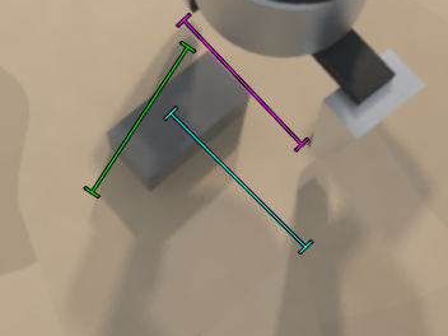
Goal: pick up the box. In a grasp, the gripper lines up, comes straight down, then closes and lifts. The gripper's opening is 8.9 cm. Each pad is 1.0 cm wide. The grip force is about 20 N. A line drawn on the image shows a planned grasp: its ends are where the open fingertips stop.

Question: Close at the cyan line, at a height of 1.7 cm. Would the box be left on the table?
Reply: Yes.
